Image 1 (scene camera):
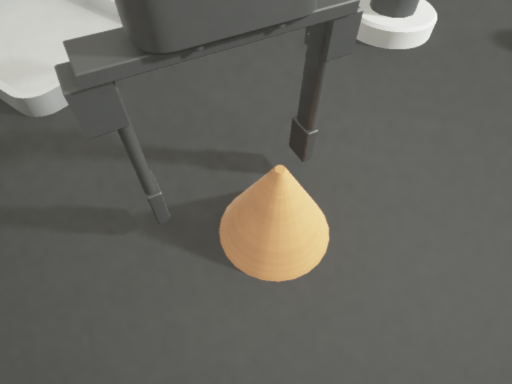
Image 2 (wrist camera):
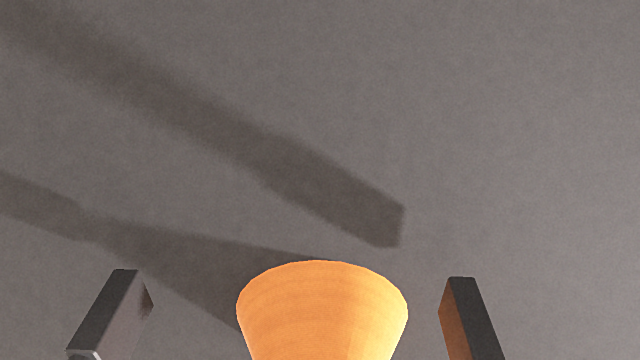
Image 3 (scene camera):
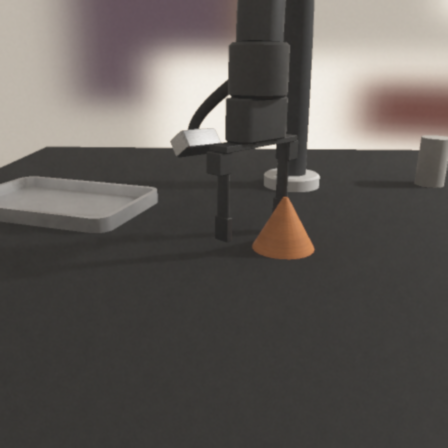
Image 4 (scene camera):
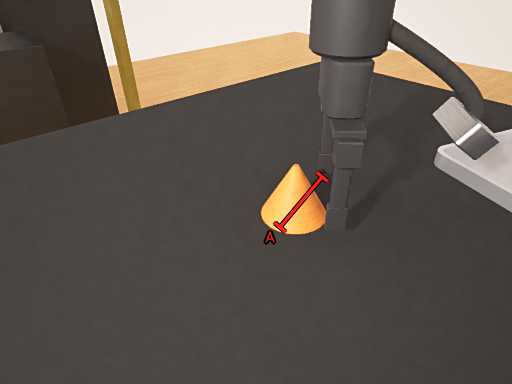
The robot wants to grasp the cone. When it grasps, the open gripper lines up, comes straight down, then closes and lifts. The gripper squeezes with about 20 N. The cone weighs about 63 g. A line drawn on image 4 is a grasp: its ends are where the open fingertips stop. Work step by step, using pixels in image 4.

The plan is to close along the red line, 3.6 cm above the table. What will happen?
Open fingertips: (279, 227) and (322, 176)
Way in: clear.
The fingers overlap it by 0.6 cm from their tips.
They only catch its edge, so the first finger pushes it aside.
Answer: A finger catches its edge, and pushes it aside.
